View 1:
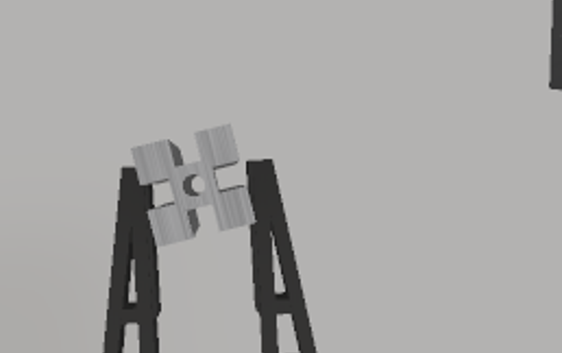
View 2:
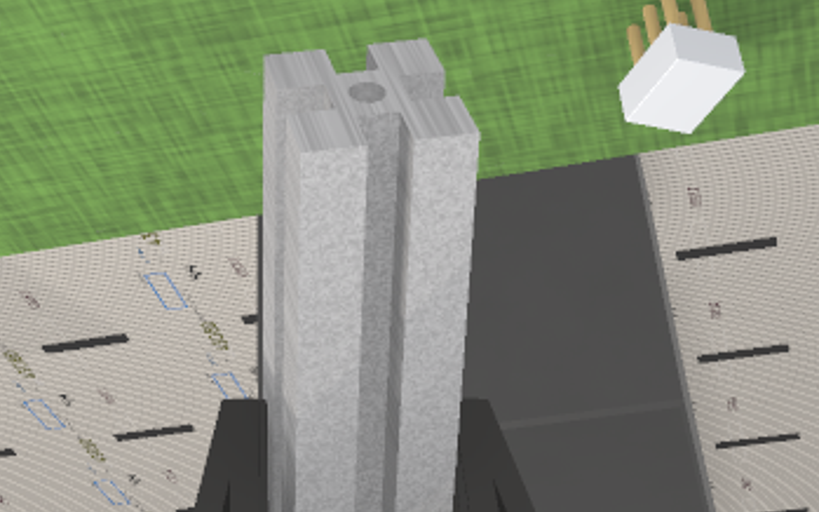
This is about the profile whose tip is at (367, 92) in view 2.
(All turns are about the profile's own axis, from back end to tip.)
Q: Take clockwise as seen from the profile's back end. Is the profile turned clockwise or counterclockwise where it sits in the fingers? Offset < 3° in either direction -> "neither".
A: clockwise
